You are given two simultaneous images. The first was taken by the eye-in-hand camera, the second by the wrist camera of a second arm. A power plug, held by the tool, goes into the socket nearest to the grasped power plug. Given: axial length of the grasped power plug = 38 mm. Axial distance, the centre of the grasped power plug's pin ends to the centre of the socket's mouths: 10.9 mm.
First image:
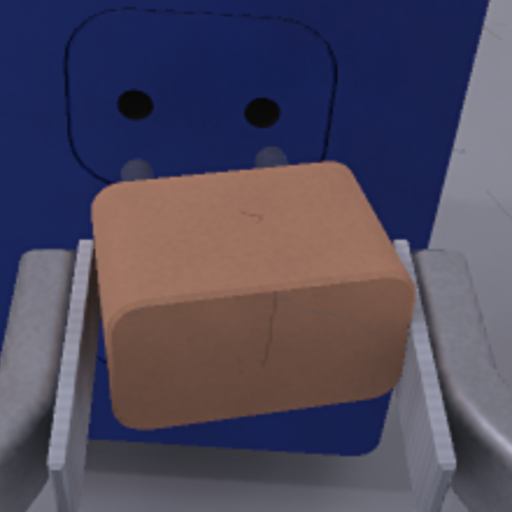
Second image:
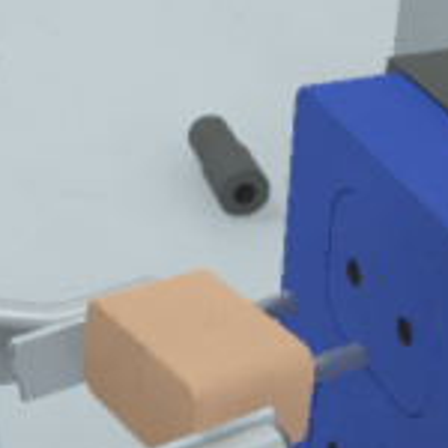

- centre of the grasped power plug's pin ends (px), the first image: (203, 164)
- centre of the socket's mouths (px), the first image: (198, 109)
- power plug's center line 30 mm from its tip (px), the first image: (248, 304)
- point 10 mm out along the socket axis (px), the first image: (194, 147)
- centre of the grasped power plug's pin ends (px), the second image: (325, 327)
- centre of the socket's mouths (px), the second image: (378, 301)
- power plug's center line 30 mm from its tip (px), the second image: (180, 375)
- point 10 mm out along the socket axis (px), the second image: (327, 312)
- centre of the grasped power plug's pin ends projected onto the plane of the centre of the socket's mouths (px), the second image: (380, 315)
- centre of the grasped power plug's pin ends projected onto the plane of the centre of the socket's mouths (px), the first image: (207, 121)
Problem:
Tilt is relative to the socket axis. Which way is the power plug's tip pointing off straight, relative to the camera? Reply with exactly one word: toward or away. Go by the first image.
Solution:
away
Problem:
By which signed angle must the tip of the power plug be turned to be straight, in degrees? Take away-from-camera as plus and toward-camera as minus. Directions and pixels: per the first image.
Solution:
-5°
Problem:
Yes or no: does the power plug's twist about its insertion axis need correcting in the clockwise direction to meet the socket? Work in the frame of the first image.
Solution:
Yes
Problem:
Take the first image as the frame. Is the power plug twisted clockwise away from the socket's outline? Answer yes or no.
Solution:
No
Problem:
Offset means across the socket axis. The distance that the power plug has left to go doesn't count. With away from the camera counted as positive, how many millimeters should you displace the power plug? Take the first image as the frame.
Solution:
-2 mm
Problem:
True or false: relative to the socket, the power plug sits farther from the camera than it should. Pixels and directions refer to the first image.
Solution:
True
